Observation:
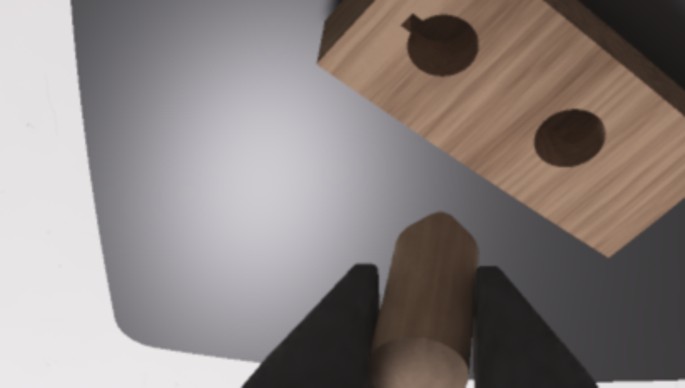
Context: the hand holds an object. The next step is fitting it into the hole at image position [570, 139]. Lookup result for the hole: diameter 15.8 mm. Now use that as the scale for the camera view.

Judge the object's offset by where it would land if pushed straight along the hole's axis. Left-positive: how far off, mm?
26.6 mm
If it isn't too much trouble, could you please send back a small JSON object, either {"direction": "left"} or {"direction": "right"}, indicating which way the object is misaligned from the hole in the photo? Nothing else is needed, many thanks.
{"direction": "left"}
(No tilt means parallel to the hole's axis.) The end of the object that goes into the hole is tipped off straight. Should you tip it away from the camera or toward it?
toward
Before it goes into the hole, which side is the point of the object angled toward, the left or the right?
It's angled toward the right.
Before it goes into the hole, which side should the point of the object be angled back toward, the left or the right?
It should be angled back toward the left.
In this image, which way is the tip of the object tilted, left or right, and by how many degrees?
Right, 5 degrees
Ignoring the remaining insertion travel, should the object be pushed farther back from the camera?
Yes.
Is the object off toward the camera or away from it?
toward
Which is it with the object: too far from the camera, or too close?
Too close to the camera, 15.2 mm.
